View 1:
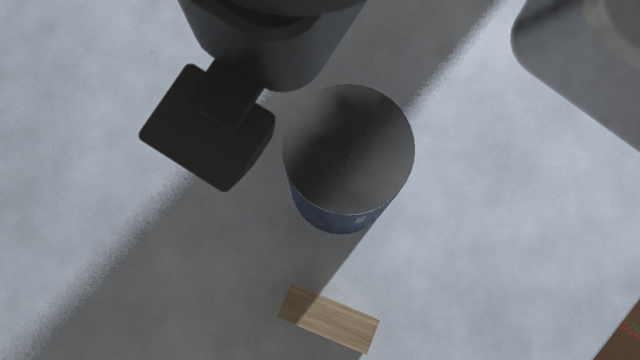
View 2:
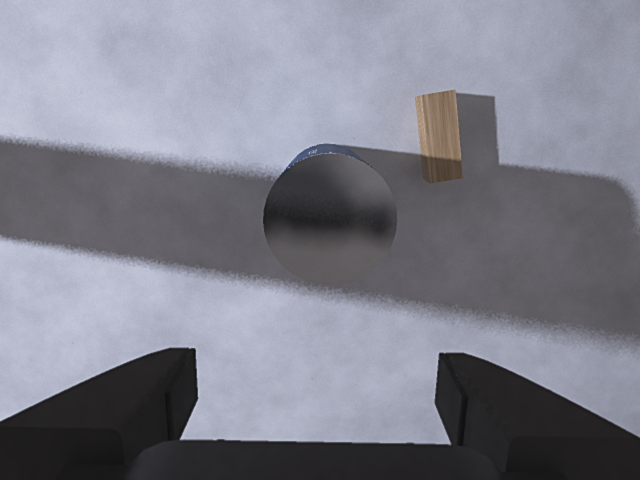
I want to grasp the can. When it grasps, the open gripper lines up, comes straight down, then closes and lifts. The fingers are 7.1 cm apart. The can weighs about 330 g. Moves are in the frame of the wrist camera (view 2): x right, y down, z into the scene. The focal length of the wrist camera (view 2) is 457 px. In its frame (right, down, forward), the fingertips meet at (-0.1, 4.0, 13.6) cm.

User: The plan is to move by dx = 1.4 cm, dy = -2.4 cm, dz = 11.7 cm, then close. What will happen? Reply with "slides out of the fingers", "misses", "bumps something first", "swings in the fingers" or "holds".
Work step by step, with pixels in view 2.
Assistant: Open fingertips: (279, 269) and (407, 271)
Their height above the table: 10.1 cm
Way in: clear.
The fingers overlap it by 2.1 cm from their tips.
They meet a corner or a slope.
That's too steep for friction to hold.
Answer: slides out of the fingers

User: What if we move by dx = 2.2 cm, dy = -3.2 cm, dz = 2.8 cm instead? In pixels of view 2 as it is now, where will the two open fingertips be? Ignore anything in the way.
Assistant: (278, 260) and (477, 264)

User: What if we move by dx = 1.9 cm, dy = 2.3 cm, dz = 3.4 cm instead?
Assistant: (274, 408) and (465, 411)

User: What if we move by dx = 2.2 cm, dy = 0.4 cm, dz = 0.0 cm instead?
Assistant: (272, 387) and (511, 391)

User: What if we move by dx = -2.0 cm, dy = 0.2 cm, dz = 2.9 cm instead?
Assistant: (163, 355) and (359, 359)

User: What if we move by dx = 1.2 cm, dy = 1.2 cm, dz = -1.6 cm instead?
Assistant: (228, 438) and (498, 443)

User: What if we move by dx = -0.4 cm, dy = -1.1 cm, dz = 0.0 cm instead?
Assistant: (184, 337) and (423, 342)

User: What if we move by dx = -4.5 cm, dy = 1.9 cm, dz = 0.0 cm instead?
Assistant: (44, 436) and (283, 441)
